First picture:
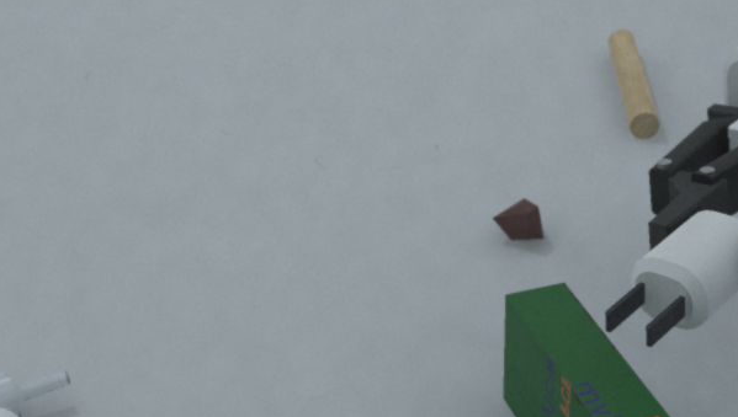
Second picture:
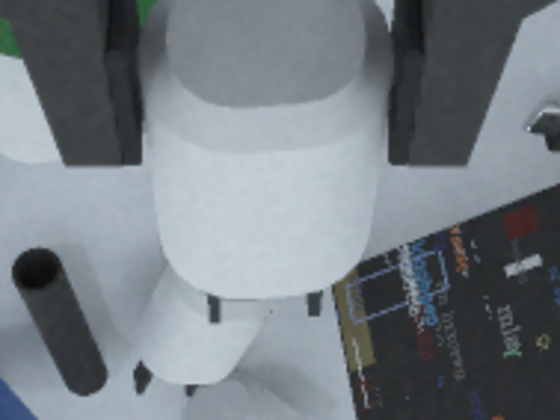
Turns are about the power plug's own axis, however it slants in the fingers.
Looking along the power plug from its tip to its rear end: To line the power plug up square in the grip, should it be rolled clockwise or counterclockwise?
counterclockwise

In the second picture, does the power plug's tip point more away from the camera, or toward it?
away

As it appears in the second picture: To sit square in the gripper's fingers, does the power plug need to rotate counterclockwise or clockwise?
clockwise

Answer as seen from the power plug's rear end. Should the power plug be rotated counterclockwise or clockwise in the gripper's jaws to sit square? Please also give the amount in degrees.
clockwise, 5 deg

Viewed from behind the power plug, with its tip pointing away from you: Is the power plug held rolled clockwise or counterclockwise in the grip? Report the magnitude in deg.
counterclockwise, 5 deg
